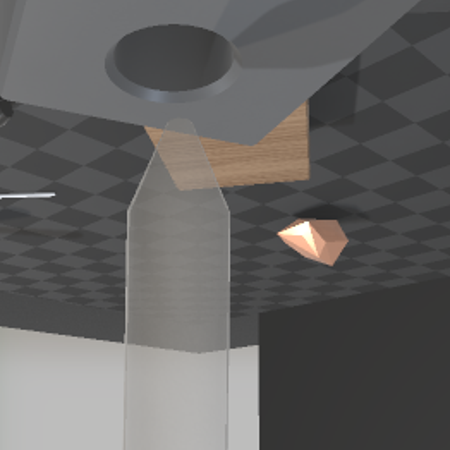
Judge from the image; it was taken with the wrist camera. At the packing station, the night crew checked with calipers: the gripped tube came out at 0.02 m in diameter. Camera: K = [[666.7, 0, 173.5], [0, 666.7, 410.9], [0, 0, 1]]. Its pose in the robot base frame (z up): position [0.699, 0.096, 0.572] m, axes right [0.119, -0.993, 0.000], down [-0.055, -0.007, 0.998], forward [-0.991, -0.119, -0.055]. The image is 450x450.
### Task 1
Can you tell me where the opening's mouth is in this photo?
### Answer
(173, 67)
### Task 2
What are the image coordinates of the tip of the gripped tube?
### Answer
(180, 124)
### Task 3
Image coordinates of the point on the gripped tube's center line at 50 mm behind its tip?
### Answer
(176, 379)
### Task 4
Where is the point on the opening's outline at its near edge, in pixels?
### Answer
(173, 30)
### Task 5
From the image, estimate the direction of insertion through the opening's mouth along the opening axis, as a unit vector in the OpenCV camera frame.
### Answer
[0.00, -1.00, 0.06]
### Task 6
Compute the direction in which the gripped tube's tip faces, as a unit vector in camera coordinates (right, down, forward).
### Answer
[0.01, -1.00, 0.05]
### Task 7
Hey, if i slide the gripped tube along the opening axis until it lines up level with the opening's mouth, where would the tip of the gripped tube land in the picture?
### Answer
(180, 73)
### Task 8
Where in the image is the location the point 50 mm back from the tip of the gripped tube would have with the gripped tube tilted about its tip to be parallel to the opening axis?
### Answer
(180, 379)
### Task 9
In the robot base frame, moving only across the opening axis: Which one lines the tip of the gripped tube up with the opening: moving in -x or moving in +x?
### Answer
+x
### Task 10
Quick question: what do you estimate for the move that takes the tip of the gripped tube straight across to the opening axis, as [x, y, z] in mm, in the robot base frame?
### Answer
[1.7, 1.5, 0.0]
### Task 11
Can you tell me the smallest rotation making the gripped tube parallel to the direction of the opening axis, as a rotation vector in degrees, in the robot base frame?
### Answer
[1, 0, 0]
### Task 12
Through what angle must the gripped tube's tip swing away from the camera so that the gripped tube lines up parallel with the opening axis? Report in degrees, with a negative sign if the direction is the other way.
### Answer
0
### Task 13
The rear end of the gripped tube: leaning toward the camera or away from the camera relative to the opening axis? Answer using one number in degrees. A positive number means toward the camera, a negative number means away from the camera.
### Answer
0
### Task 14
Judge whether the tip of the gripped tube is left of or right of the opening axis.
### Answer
Right
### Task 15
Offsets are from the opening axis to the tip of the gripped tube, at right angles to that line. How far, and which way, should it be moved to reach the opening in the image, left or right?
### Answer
1 mm left
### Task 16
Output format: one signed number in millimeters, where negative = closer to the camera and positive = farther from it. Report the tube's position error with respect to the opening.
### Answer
2
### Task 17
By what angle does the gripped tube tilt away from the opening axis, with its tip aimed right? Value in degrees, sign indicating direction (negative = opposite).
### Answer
1
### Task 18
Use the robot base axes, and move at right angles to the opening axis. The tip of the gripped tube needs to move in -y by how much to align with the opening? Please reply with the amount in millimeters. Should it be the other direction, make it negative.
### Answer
-1
